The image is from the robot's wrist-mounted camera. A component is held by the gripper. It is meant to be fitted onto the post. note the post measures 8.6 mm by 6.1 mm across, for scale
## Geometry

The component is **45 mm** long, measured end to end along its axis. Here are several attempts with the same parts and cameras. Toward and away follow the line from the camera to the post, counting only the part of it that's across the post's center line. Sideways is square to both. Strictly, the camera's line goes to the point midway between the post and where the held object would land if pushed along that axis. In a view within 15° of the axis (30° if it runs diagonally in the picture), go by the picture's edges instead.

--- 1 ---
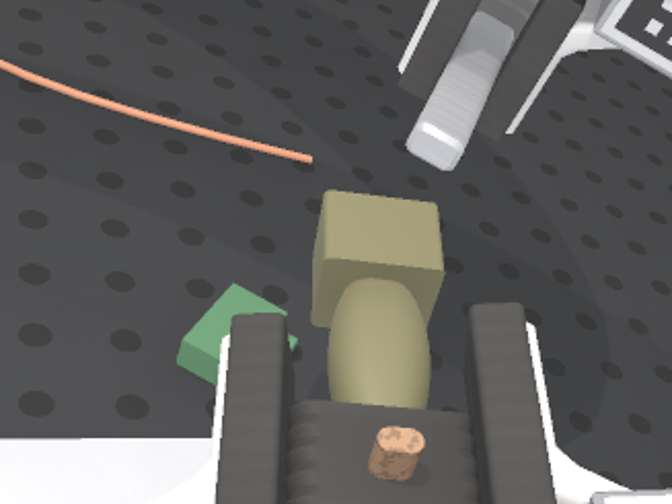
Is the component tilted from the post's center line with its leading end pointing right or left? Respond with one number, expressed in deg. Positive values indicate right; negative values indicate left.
-20
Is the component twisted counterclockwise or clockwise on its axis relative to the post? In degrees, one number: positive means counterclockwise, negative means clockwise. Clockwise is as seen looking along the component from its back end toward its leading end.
12
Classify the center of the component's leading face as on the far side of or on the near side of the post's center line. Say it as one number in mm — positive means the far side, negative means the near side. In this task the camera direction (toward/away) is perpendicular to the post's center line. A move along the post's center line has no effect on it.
-3.5
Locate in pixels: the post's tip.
(433, 149)
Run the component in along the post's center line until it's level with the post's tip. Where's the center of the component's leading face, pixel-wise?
(427, 124)

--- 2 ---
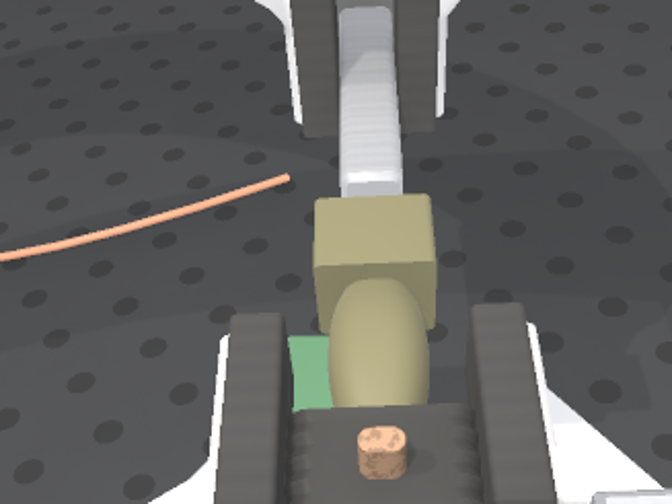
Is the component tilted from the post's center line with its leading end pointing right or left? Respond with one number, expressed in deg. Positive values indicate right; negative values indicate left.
0
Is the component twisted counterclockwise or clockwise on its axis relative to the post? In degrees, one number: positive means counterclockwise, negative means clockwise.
0
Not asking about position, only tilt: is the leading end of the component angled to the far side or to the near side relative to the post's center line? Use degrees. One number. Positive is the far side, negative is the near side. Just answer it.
0
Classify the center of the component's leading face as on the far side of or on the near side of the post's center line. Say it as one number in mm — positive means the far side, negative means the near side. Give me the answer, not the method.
0.0
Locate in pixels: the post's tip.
(372, 193)
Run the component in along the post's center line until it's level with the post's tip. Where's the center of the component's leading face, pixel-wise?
(372, 193)

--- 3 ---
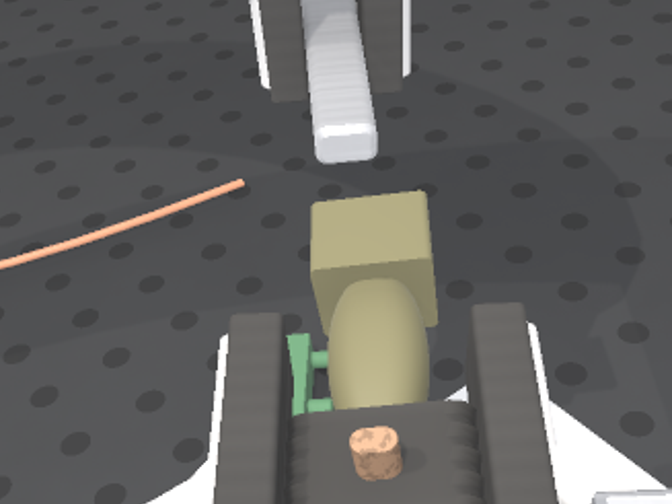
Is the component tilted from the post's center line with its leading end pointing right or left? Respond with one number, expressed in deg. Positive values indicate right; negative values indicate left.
4
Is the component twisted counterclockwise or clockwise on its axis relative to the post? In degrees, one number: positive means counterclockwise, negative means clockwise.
5
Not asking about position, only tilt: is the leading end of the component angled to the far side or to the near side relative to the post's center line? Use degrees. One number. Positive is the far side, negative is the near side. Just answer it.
0
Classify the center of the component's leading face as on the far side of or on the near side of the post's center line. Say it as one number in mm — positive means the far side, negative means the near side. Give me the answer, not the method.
4.3
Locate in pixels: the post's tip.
(346, 147)
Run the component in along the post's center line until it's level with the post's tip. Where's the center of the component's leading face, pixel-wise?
(364, 170)

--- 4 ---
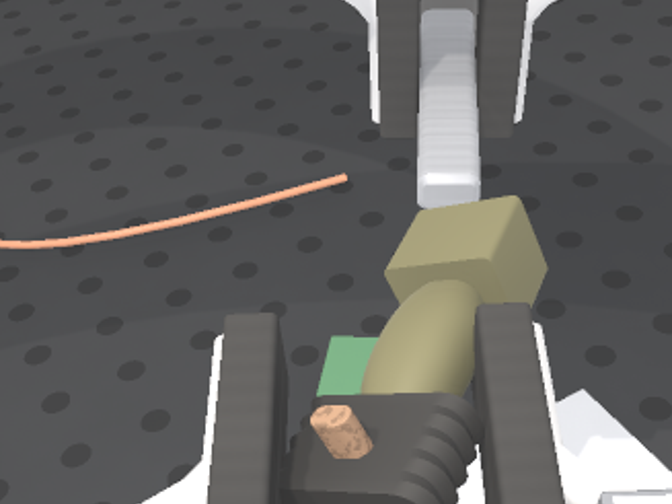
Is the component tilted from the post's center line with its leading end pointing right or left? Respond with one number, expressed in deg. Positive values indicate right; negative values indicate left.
19
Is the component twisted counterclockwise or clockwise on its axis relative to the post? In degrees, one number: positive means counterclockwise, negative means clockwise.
25
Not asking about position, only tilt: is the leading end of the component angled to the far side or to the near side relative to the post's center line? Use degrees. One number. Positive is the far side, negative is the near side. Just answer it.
3
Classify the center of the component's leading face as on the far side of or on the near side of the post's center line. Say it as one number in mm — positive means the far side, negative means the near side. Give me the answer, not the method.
0.8
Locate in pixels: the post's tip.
(448, 196)
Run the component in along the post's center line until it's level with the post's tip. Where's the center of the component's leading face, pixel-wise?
(481, 199)
